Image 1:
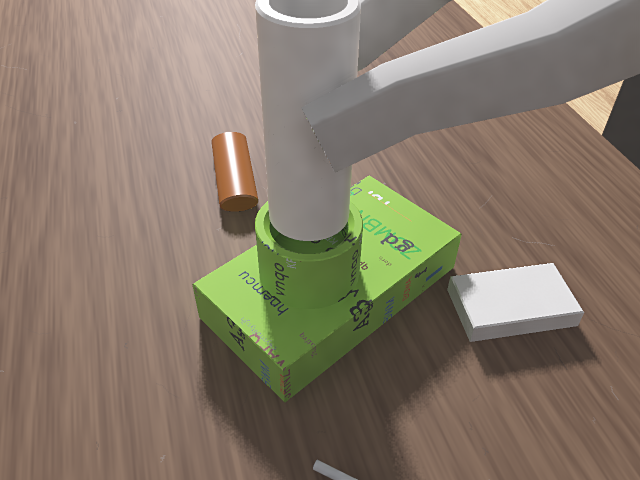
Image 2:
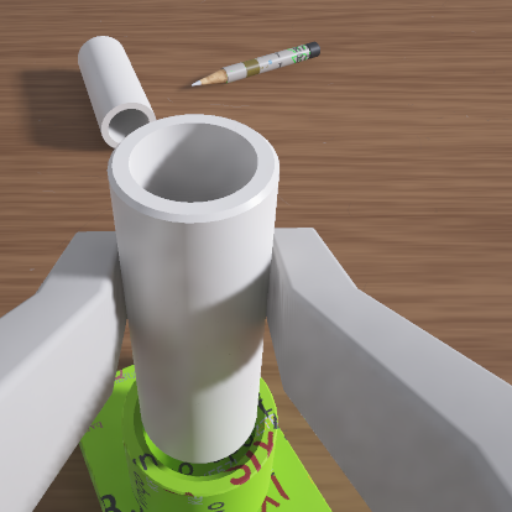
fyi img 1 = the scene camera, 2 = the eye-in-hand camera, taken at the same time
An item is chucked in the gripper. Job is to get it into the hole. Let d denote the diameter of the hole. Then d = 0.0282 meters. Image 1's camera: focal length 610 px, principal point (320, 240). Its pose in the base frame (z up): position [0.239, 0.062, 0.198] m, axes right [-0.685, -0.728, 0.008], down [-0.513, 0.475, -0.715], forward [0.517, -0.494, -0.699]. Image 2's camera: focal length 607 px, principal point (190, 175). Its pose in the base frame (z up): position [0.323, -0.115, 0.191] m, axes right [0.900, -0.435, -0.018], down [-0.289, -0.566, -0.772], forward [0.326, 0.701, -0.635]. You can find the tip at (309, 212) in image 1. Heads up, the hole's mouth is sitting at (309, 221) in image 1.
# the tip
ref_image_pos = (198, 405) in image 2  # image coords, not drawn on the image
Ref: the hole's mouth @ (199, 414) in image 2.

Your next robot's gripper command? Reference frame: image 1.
It's lined up and straight, so push it straight in.
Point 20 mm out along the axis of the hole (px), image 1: (308, 177)
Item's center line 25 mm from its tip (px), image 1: (308, 154)
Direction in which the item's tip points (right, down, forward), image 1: [-0.01, 0.71, 0.70]
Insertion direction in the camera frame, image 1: [-0.01, 0.71, 0.70]
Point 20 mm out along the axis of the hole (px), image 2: (198, 367)
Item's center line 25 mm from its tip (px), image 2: (197, 343)
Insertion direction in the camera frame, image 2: [0.02, 0.77, 0.63]
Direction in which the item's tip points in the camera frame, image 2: [0.02, 0.77, 0.64]
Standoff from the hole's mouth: 4 mm
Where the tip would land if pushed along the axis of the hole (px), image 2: (198, 414)
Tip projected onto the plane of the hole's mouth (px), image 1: (309, 221)
